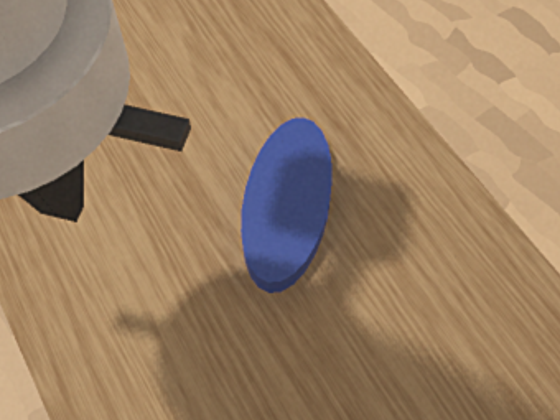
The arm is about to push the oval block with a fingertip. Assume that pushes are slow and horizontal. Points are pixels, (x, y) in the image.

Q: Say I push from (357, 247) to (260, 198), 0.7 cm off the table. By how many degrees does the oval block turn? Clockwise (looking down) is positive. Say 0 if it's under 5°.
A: 24

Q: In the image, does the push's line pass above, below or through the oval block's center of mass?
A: Below it

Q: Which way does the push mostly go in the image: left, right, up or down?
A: left
